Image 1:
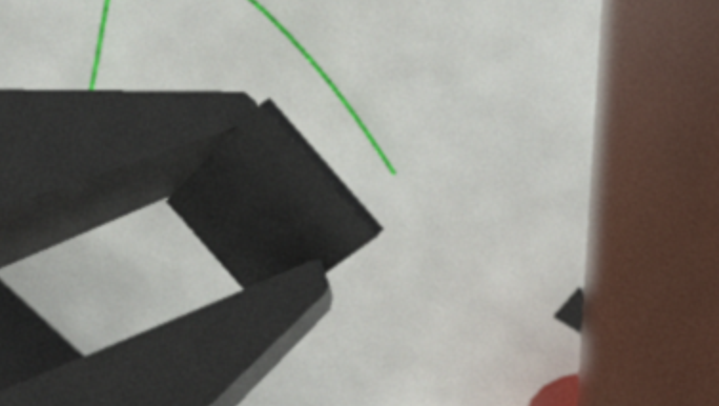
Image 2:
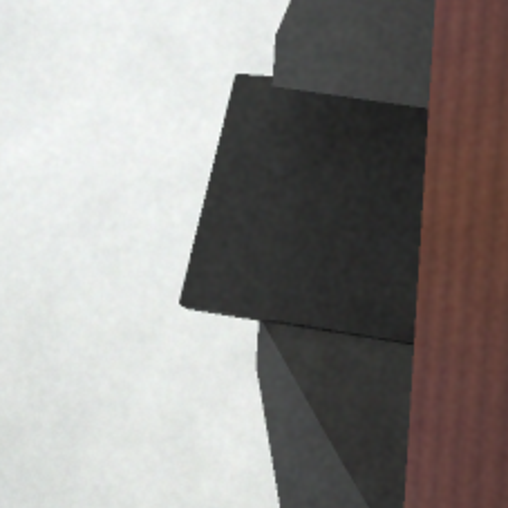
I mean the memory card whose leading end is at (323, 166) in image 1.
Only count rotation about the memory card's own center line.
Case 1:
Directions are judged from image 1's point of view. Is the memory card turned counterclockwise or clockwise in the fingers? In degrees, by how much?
counterclockwise, 24 degrees
